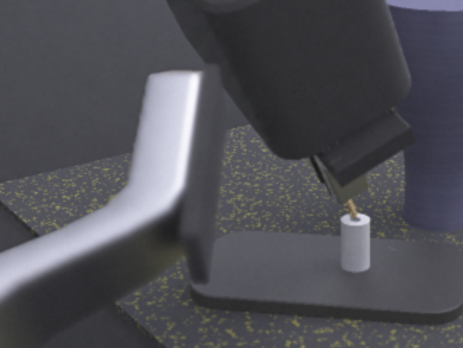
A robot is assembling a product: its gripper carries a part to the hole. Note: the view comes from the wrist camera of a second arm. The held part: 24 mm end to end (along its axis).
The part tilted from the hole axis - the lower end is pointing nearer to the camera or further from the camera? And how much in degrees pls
Unclear from this view: somewhere between 21 degrees further and 57 degrees further. I'd look again from closer, or from another side.
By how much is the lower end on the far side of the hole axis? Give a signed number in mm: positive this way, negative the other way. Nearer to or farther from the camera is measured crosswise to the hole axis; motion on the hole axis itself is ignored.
2
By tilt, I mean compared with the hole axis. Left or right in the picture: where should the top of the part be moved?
Right
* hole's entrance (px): (355, 219)
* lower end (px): (353, 215)
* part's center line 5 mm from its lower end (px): (349, 205)
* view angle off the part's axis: 43 degrees
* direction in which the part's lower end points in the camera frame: [0.28, 0.71, 0.65]
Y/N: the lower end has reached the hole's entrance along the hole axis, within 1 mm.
yes
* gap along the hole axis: 1 mm
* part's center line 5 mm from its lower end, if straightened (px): (353, 201)
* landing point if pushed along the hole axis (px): (353, 217)
